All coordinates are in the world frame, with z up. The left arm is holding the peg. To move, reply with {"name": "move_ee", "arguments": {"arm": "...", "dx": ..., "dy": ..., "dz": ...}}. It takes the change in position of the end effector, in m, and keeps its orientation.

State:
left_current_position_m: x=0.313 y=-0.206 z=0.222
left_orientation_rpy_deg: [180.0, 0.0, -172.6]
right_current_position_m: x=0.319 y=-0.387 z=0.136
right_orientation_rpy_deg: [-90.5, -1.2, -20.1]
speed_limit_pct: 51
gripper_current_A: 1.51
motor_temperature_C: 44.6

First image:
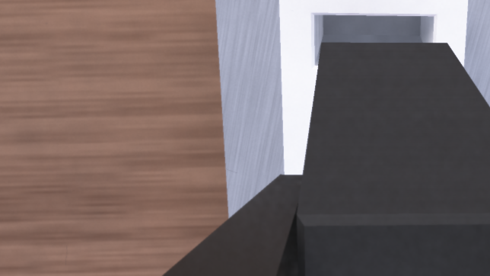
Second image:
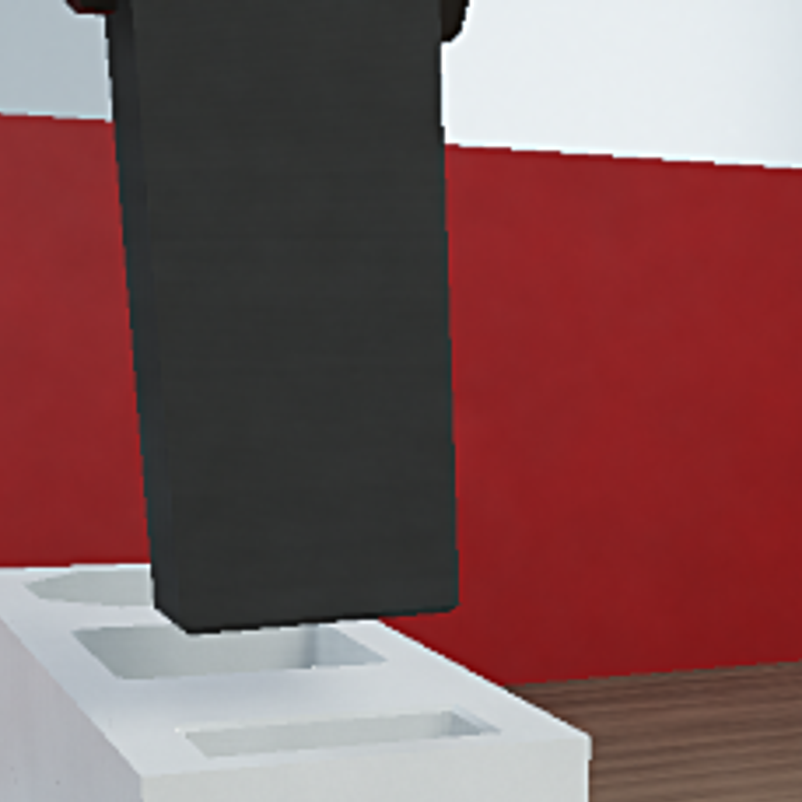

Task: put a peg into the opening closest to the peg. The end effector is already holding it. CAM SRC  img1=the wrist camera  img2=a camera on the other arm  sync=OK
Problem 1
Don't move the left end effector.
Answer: {"name": "move_ee", "arguments": {"arm": "left", "dx": 0.000, "dy": 0.000, "dz": 0.000}}
